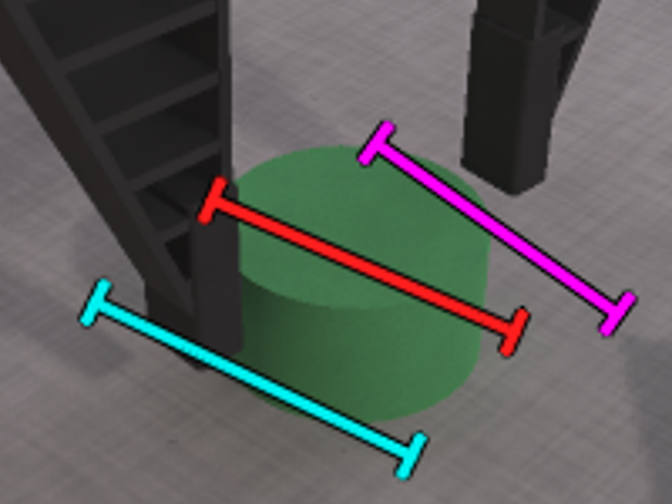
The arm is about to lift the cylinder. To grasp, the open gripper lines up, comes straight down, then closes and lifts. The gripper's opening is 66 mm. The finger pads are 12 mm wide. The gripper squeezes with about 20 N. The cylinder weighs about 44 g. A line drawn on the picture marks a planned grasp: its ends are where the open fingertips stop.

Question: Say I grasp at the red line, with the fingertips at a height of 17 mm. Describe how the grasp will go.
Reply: It's held firmly, and lifts cleanly.
